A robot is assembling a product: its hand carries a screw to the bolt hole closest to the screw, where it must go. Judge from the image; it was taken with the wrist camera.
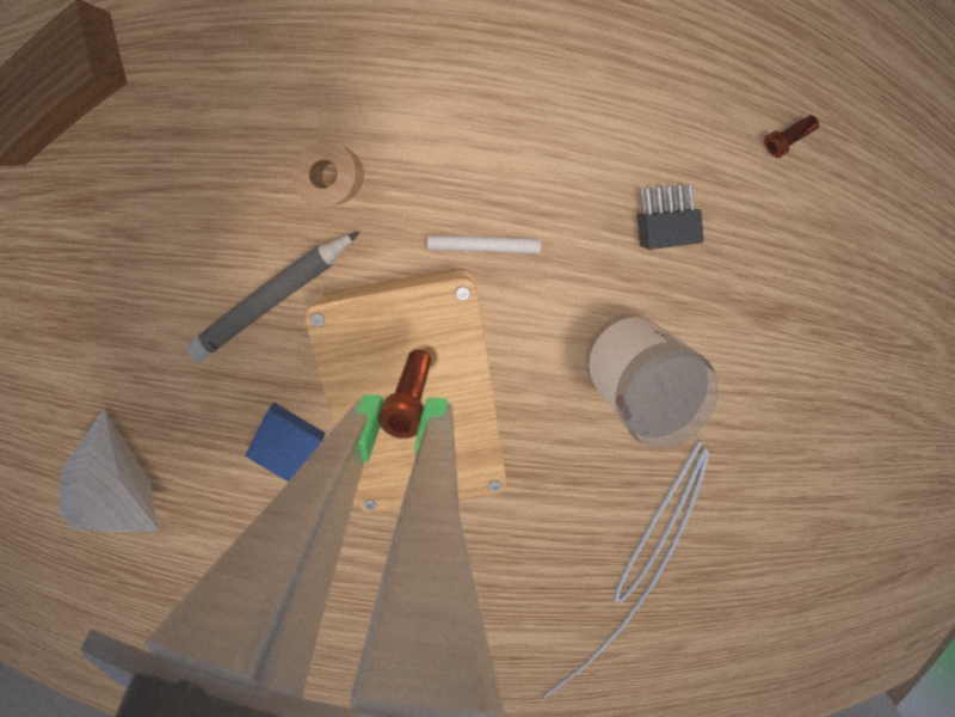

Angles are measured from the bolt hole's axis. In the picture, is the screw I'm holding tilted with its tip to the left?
No
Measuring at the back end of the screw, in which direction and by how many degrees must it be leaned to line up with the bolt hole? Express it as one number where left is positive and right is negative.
-6°
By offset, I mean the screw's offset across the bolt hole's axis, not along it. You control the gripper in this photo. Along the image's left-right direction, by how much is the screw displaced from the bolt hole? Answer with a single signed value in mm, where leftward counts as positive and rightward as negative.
+1.7 mm
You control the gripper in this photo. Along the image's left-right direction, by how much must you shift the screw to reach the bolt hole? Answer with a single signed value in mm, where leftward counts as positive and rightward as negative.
-1.7 mm
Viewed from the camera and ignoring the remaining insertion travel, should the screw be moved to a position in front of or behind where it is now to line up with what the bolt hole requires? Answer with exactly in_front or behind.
behind
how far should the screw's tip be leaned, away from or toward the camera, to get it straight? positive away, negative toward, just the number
+14°
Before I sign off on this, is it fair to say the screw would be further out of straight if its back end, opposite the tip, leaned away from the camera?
Yes
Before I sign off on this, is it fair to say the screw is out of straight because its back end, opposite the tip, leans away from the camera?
Yes
